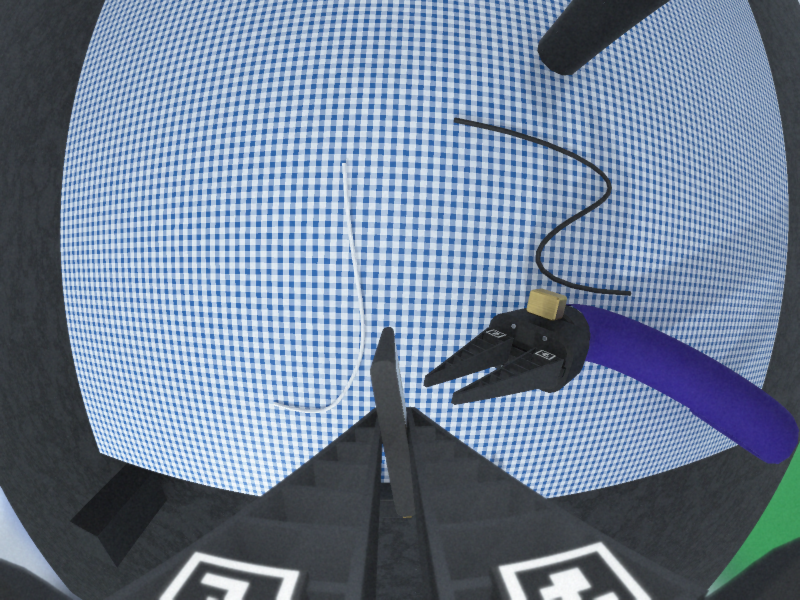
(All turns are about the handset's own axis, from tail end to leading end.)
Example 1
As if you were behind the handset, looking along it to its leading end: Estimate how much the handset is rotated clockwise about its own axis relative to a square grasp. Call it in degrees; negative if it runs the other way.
-8

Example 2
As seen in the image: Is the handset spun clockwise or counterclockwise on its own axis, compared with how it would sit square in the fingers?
counterclockwise

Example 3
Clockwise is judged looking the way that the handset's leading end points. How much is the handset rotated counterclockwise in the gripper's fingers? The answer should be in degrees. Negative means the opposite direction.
8

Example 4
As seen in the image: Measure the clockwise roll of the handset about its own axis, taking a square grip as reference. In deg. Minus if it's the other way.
-8
